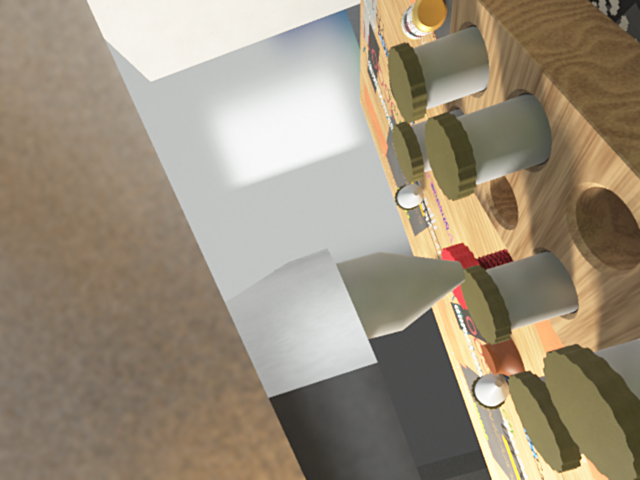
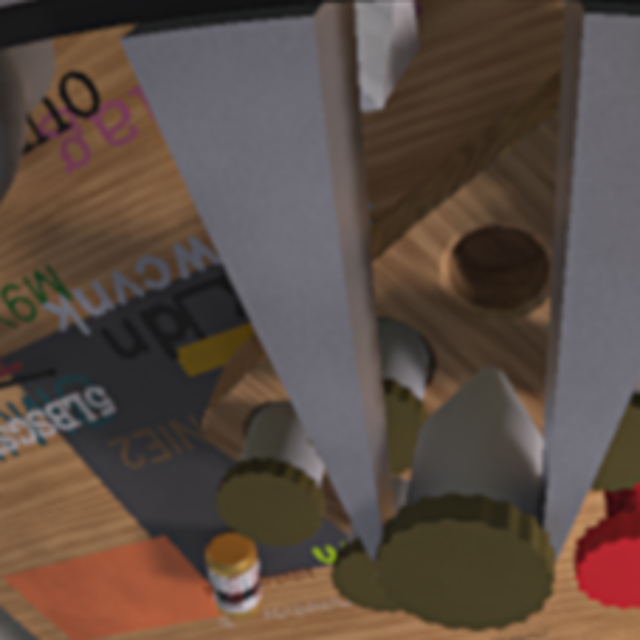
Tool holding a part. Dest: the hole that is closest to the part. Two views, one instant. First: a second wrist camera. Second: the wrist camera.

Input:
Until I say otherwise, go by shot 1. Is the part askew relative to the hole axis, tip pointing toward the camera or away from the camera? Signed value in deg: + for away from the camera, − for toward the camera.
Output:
1
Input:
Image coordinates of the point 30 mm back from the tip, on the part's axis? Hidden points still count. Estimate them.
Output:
[368, 295]
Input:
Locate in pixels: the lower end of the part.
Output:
[461, 271]
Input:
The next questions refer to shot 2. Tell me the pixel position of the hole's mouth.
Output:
[498, 273]
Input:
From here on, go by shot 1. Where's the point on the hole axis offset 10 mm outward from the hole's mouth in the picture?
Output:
[567, 240]
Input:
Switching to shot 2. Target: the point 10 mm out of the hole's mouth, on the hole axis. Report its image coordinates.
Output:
[496, 293]
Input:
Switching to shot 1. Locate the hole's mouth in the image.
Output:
[599, 230]
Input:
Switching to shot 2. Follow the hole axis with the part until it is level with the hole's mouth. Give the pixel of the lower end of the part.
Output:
[496, 276]
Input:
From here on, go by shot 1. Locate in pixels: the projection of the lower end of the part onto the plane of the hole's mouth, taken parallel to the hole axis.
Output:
[597, 228]
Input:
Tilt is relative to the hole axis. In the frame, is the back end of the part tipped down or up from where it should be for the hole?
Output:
up
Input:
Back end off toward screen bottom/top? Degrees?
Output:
Toward screen top, 2°
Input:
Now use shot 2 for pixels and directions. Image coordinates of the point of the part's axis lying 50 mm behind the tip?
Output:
[467, 550]
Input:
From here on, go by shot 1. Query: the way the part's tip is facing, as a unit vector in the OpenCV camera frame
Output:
[0.96, -0.27, -0.06]
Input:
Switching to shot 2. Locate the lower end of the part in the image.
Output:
[490, 377]
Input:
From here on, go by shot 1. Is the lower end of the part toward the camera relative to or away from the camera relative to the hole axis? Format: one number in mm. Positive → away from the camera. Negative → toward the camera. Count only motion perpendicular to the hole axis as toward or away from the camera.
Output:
0.7
